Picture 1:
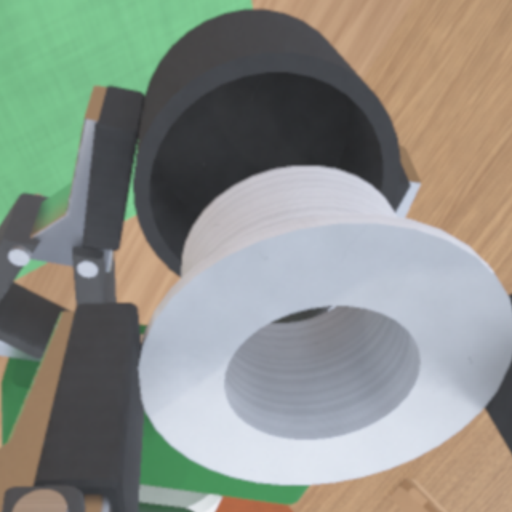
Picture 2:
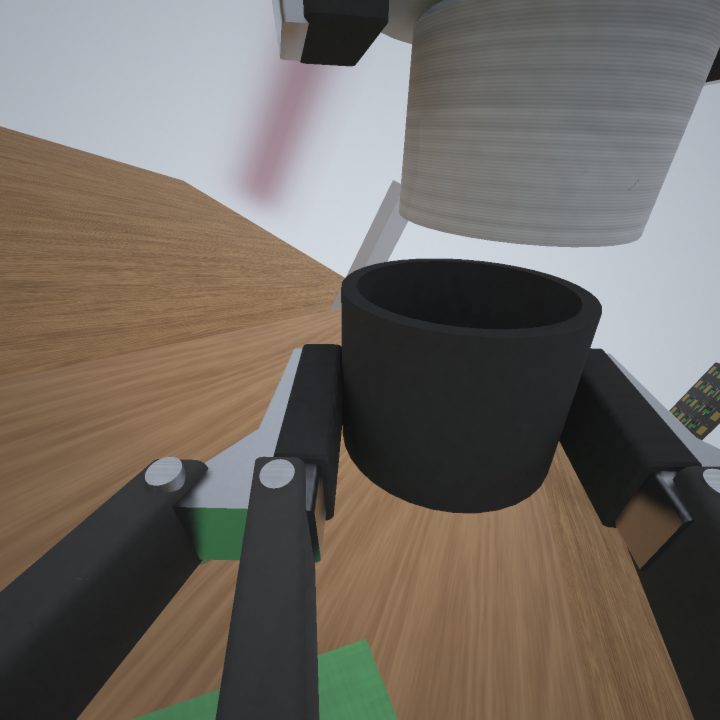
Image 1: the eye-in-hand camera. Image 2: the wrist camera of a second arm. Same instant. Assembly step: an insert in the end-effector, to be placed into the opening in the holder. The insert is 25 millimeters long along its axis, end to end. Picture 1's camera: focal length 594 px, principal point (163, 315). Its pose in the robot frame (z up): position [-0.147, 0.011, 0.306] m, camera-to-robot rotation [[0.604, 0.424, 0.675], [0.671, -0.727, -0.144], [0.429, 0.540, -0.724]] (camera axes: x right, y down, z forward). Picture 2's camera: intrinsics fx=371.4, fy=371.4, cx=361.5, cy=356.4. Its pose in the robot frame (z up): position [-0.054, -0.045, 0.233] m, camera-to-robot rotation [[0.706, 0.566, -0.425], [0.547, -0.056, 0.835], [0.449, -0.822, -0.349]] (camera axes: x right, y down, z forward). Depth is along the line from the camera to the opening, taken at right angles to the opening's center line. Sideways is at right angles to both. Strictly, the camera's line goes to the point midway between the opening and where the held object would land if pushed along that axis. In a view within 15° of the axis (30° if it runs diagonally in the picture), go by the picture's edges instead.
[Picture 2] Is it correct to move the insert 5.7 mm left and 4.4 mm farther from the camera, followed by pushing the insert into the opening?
No. Swing the insert's back end 2° left and 3° farther from the camera, pivoting on its leading end. Then make that move, and guide it straight in.
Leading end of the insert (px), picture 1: (289, 265)
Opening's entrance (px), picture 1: (264, 192)
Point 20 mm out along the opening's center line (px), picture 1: (281, 253)
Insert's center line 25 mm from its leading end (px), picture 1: (320, 379)
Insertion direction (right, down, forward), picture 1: [0.01, -0.60, 0.80]
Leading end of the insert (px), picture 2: (510, 217)
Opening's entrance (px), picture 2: (462, 286)
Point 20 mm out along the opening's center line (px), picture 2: (480, 165)
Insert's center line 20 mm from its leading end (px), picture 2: (547, 53)
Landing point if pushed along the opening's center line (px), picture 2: (495, 297)
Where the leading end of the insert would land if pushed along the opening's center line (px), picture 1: (278, 226)
